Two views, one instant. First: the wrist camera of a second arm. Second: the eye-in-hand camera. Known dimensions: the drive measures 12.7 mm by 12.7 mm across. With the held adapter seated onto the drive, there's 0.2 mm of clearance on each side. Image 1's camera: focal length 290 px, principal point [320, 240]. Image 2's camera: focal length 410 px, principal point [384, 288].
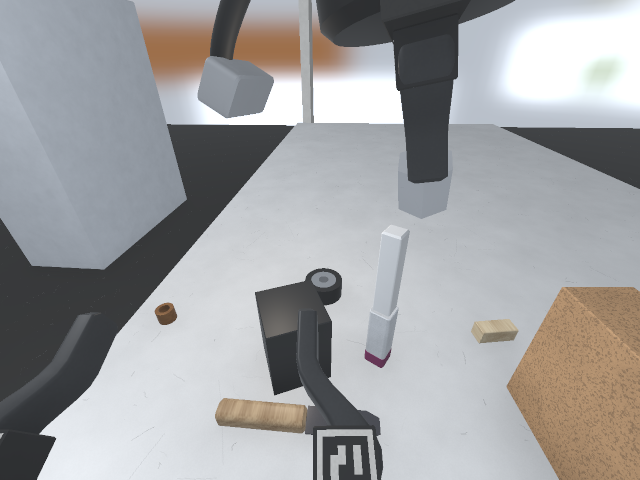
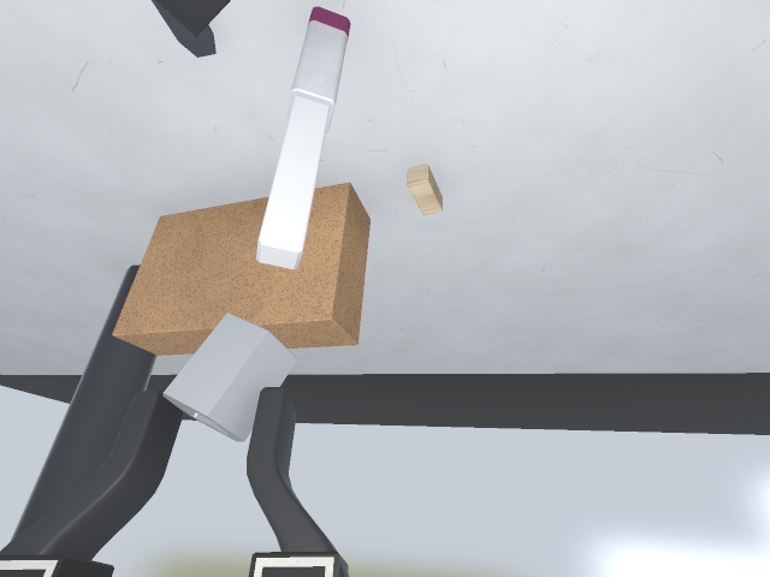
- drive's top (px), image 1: [396, 230]
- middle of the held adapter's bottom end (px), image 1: [422, 200]
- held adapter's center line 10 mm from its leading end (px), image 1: [423, 186]
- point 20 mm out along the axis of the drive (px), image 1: [400, 198]
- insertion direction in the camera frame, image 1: [0.01, 0.85, 0.52]
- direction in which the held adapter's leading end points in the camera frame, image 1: [0.21, 0.62, 0.76]
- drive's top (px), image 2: [278, 257]
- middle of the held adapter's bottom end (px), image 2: [259, 340]
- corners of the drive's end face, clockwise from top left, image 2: [261, 244], [299, 252], [294, 270], [258, 262]
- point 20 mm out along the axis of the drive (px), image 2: [264, 319]
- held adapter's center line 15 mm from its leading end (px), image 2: [227, 385]
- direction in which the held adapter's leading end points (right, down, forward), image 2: [0.42, -0.75, 0.51]
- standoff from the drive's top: 22.1 mm
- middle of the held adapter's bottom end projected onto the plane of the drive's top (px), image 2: [273, 275]
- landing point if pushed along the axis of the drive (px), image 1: [415, 236]
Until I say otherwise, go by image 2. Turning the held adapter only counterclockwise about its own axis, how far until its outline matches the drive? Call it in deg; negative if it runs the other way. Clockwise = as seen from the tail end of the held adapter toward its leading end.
-20.6
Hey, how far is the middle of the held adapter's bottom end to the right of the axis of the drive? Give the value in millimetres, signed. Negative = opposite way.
-0.2
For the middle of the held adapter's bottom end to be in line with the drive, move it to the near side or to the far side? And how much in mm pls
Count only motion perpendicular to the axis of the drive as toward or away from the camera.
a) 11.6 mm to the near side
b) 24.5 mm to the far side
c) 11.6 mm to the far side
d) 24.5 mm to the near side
a
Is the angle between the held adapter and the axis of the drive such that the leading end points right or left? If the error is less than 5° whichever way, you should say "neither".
right
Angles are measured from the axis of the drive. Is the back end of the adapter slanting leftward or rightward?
It slants leftward.
